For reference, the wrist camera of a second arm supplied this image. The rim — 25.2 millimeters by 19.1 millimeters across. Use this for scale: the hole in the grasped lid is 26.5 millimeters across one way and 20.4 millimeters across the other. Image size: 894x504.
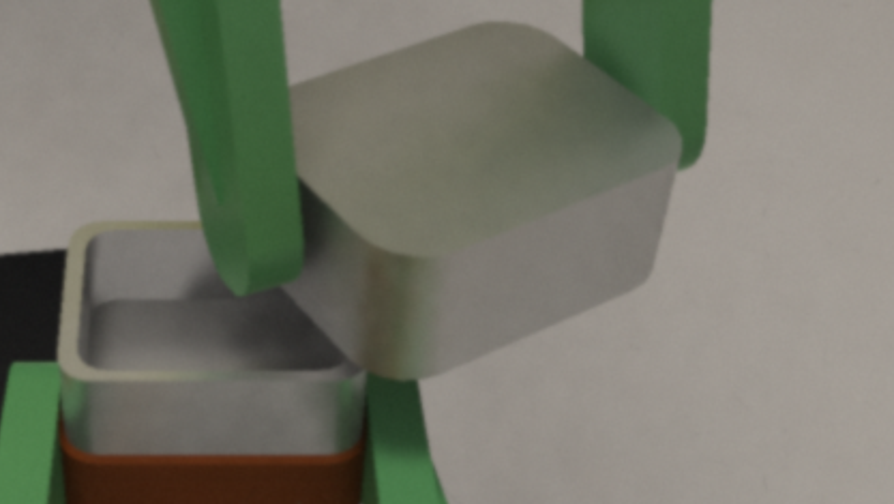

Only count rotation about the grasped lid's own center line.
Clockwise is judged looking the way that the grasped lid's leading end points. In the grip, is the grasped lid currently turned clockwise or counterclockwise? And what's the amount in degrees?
Counterclockwise, 9°
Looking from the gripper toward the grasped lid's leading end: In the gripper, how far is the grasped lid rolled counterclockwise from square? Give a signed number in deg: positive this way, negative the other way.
9
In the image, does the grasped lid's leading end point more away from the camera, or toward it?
Away
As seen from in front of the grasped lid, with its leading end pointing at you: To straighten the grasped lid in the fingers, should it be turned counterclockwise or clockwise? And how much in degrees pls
Counterclockwise, 9°
